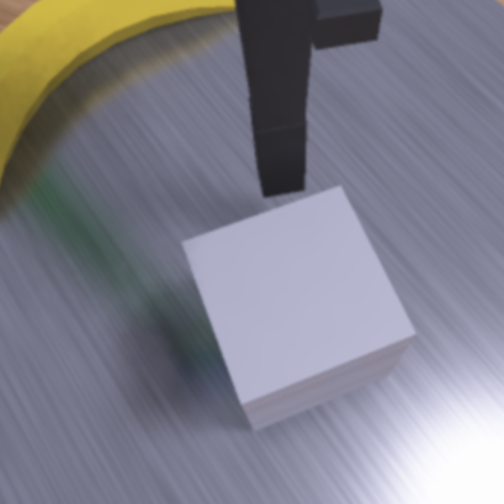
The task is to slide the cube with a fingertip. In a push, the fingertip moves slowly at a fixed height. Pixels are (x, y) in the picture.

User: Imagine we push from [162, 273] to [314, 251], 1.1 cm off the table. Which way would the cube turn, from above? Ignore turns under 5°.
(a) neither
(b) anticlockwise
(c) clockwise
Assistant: c
